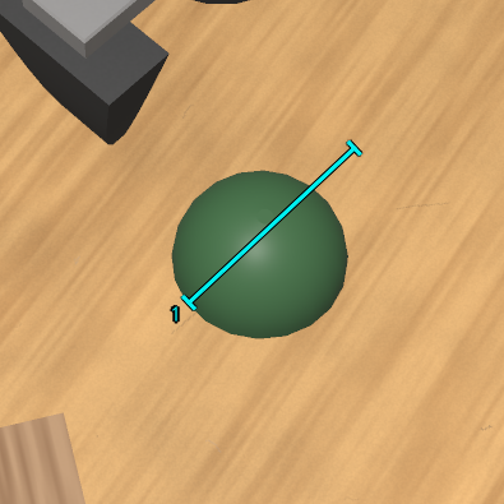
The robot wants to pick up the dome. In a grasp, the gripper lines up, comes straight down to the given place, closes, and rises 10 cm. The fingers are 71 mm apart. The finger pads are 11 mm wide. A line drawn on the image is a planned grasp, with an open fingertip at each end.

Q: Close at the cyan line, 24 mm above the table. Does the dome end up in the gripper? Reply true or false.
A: false
